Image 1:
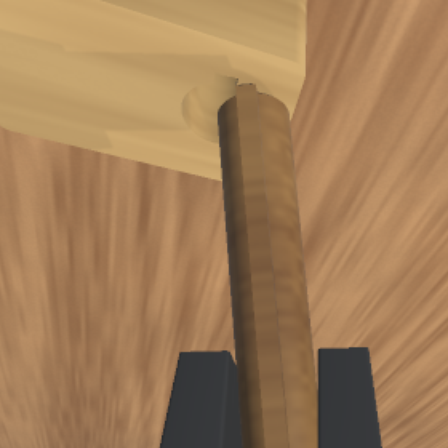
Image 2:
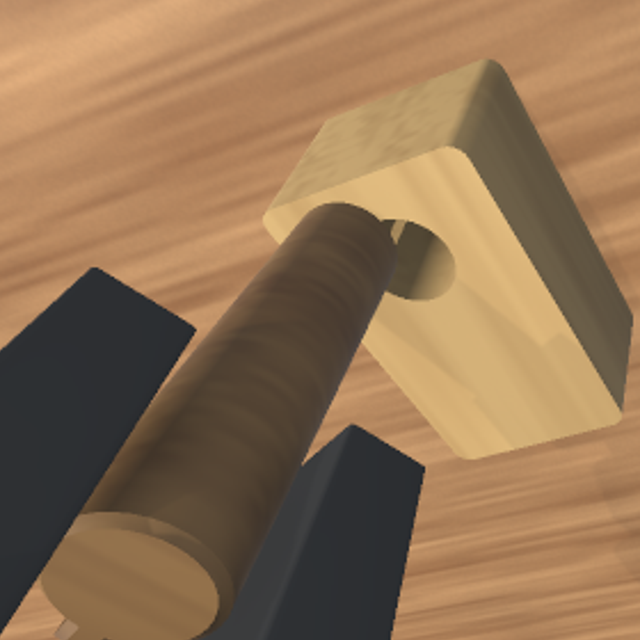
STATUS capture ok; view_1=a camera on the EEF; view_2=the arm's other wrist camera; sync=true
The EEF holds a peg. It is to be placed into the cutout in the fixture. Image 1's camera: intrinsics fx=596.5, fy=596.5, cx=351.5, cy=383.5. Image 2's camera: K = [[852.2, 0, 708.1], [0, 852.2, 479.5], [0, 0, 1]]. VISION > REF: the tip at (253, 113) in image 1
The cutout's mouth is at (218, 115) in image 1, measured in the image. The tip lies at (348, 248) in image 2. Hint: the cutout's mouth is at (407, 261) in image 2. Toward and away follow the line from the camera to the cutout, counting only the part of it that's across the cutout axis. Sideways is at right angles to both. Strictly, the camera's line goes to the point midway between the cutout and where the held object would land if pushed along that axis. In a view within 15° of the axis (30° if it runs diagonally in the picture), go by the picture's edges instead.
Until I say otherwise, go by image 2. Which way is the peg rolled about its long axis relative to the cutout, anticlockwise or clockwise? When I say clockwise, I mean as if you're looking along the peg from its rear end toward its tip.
anticlockwise
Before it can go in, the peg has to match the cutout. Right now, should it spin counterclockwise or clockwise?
clockwise
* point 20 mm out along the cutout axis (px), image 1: (210, 193)
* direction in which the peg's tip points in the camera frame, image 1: [-0.11, -0.98, 0.19]
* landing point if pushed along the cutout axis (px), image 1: (254, 103)
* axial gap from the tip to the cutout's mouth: 2.6 mm
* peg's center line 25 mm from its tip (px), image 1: (264, 234)
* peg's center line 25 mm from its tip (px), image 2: (300, 323)
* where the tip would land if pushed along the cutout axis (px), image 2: (353, 237)
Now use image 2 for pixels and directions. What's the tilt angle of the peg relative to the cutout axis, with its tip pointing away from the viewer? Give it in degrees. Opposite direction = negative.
15
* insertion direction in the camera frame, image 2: [0.02, -0.75, 0.66]
